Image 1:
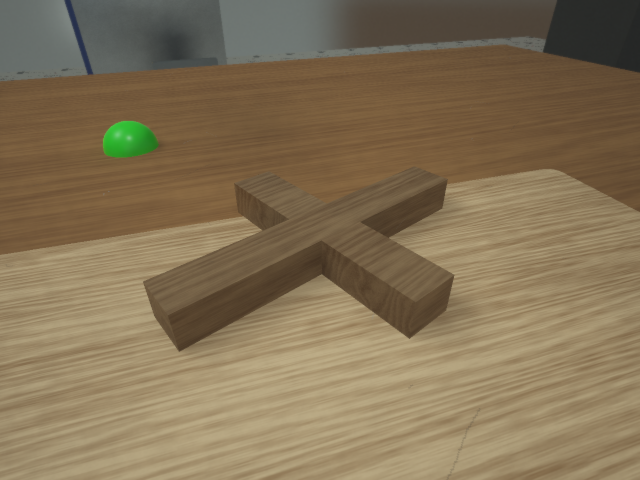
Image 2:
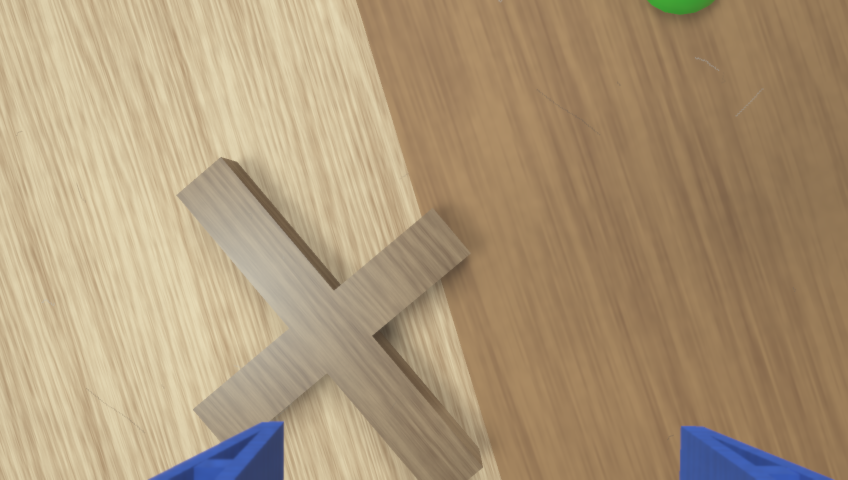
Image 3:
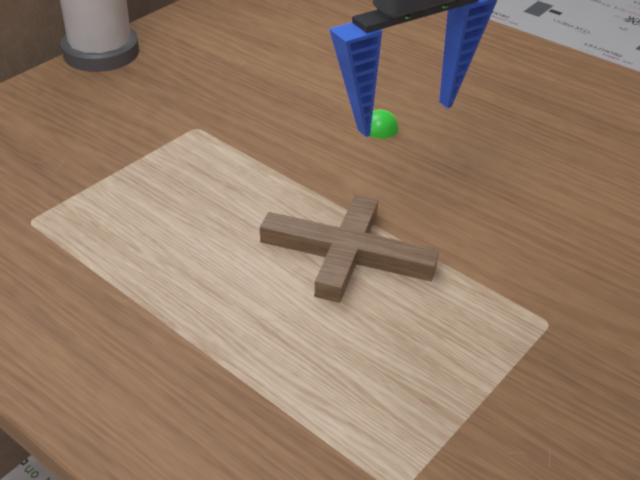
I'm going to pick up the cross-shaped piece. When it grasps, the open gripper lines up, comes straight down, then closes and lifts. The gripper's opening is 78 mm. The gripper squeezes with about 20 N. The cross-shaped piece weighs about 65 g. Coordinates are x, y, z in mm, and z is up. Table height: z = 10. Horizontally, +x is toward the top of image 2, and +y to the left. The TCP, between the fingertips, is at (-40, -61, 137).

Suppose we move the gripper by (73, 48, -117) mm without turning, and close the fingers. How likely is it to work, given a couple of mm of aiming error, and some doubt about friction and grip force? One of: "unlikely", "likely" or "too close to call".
unlikely

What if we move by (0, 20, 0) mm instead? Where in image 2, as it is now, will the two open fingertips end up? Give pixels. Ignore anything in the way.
(182, 449) and (576, 454)

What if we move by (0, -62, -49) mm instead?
(545, 380) and (823, 383)
